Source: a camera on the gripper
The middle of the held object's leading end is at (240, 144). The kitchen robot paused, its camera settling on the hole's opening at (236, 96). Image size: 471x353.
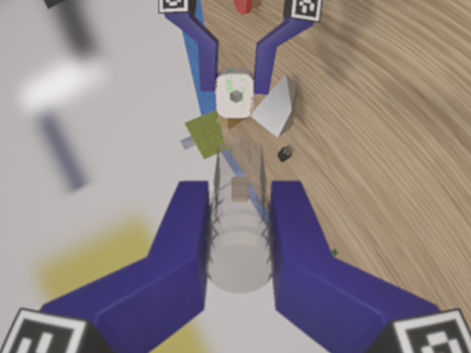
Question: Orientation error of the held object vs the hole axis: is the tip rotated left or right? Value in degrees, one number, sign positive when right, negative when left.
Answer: 0

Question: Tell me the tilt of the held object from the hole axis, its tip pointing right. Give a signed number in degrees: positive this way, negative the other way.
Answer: 0

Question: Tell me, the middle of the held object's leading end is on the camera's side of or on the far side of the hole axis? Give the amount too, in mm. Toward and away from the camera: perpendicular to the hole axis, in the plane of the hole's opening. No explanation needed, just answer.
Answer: 0.6 mm to the far side
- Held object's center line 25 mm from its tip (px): (240, 178)
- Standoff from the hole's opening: 58.8 mm
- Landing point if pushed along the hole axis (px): (240, 97)
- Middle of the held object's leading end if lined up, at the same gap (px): (234, 143)
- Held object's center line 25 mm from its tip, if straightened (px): (240, 179)
